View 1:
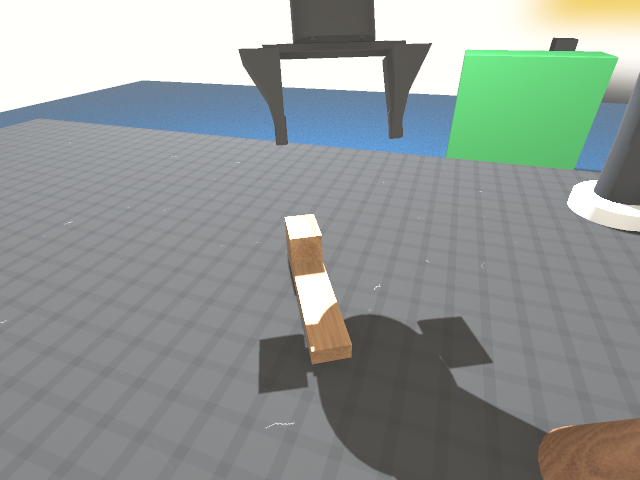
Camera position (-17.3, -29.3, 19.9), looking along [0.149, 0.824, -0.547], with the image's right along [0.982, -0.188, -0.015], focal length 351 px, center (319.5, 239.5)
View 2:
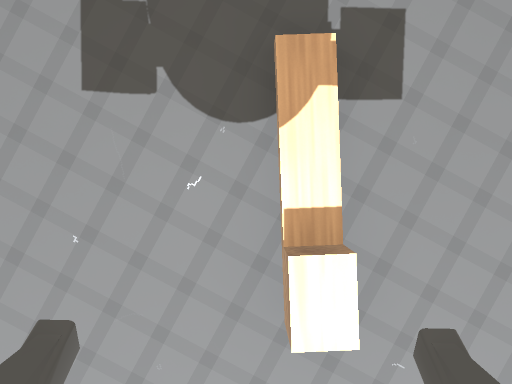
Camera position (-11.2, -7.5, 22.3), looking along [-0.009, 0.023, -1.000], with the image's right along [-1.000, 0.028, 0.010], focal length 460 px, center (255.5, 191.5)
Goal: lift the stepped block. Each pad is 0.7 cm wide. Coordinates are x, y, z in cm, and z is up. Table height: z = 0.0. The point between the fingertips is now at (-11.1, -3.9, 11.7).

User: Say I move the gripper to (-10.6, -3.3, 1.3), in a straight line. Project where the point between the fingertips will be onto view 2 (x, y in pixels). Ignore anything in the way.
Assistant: (239, 273)

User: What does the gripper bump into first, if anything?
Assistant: The stepped block

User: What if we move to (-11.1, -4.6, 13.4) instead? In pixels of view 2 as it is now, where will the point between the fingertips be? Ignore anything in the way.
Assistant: (245, 330)
